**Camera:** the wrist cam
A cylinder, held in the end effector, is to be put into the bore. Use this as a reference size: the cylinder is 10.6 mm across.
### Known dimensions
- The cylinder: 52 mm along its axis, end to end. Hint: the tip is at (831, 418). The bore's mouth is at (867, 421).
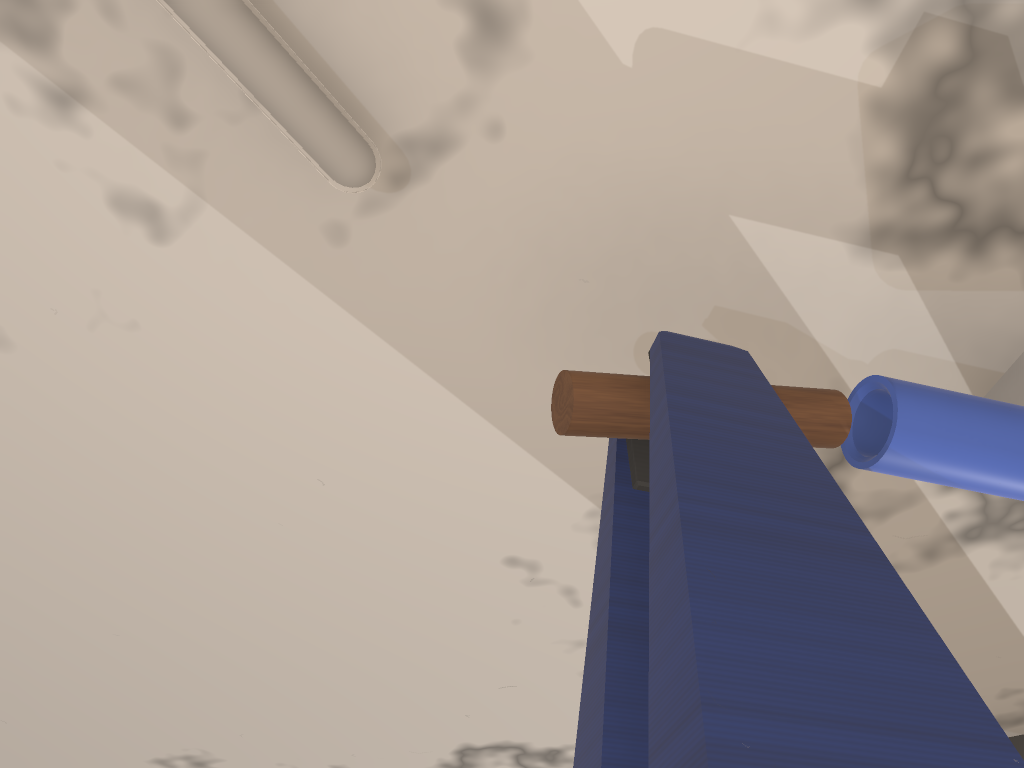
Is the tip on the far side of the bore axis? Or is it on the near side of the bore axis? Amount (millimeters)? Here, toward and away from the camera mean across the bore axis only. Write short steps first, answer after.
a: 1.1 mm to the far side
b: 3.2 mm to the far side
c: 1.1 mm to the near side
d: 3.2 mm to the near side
Tip at (831, 418), bore at (867, 421)
Gap along the axis ≈ 6.1 mm
Pushed straight in, it lands at (862, 425)
Its miss has a component of 3.5 px to the far side
Scale that way ≈ 3.19 px/mm
Offset = 3.5 / 3.19 = 1.1 mm
Answer: a
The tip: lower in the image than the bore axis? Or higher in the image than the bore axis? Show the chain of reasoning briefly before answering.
Tip at (831, 418), bore at (867, 421)
Gap along the axis ≈ 6.1 mm
Pushed straight in, it lands at (862, 425)
Its miss has a component of 4.3 px toward the bottom of the picture
Scale that way ≈ 5.55 px/mm
Offset = 4.3 / 5.55 = 0.8 mm
Answer: lower
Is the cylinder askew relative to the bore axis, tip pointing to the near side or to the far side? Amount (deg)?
9 degrees to the far side
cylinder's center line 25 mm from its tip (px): (708, 411)
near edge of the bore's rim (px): (887, 425)
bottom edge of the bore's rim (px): (859, 455)
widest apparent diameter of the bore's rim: 69 px
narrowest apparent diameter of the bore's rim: 40 px
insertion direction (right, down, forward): [0.97, 0.19, 0.14]
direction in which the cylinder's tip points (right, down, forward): [0.96, 0.06, 0.28]
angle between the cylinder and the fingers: 81 degrees
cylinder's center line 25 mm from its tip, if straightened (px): (701, 392)
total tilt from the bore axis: 11 degrees
